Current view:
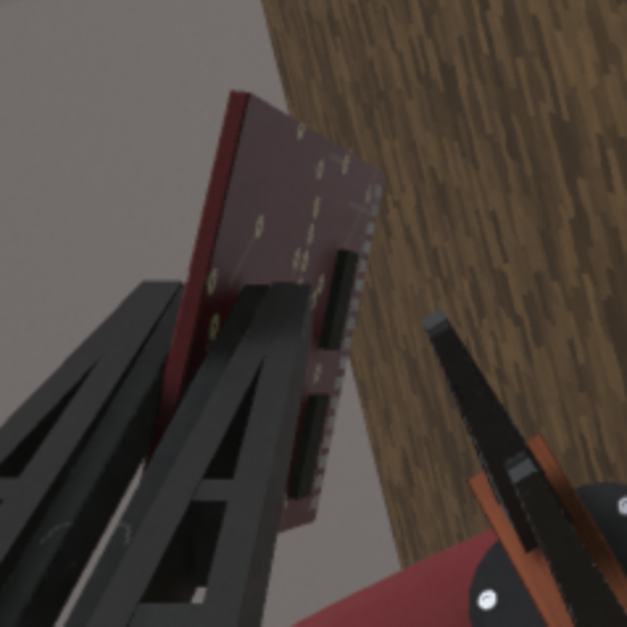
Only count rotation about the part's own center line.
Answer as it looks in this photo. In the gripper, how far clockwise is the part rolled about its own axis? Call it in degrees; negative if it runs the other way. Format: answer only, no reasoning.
6
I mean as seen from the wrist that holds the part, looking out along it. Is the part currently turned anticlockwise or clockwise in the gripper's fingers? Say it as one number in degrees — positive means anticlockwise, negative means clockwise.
-6
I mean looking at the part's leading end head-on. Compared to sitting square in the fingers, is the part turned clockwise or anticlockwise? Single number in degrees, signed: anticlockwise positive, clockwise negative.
6
